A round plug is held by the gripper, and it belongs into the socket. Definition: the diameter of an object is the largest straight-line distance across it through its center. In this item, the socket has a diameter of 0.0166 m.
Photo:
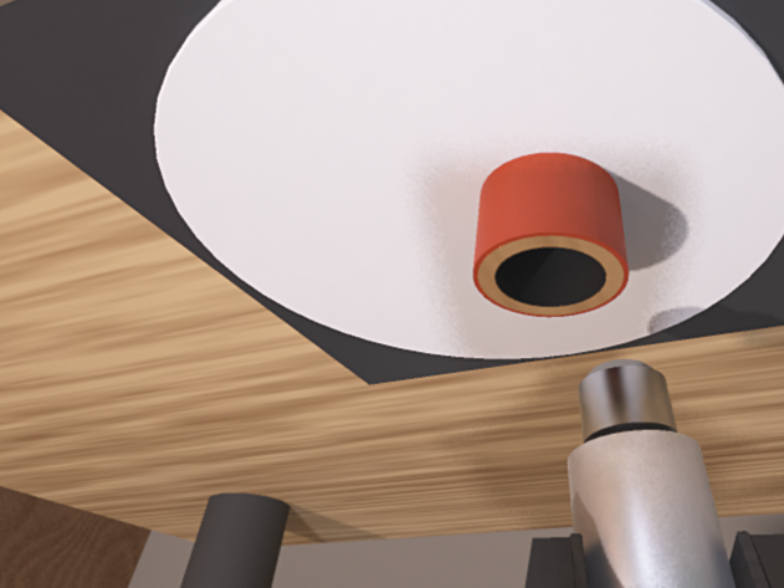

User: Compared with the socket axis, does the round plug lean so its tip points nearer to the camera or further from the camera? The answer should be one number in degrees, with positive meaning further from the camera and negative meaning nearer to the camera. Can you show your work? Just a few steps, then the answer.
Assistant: Tip at (619, 373)
20 mm back along its center line: (640, 498)
If it were straight, that would be at (632, 500)
The difference has a component of 1.3 px nearer to the camera
At about 1.73 px/mm, that's 1.3 / 1.73 = 0.8 mm
Its tail end leans asin(0.8 / 20) = 2° that way, so its tip points further from the camera
Final answer: 2
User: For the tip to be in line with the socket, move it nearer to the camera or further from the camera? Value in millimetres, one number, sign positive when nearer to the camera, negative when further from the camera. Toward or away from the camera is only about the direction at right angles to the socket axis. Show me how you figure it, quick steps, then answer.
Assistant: Tip at (619, 373), socket at (550, 278)
Gap along the axis ≈ 1.5 mm
Pushed straight in, it lands at (618, 365)
Its miss has a component of 88.1 px further from the camera
Scale that way ≈ 2.89 px/mm
Offset = 88.1 / 2.89 = 30.5 mm
Final answer: 30.5
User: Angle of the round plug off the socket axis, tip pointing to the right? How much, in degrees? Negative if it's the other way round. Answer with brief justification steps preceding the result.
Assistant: Tip at (619, 373)
20 mm back along its center line: (640, 498)
If it were straight, that would be at (632, 500)
The difference has a component of 8.1 px to the right
At about 6.45 px/mm, that's 8.1 / 6.45 = 1.3 mm
Its tail end leans asin(1.3 / 20) = 4° that way, so its tip points to the left
Final answer: -4
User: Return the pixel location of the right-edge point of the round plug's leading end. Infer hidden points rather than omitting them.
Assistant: (650, 371)
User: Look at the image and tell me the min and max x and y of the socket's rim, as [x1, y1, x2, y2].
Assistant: [494, 246, 606, 307]
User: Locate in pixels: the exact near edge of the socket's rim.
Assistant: (545, 246)
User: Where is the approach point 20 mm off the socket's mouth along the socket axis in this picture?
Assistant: (552, 420)
